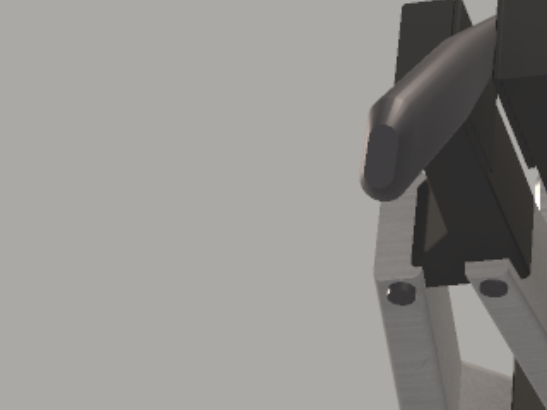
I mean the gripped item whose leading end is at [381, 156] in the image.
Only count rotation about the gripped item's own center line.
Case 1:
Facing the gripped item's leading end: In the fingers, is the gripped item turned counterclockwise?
No
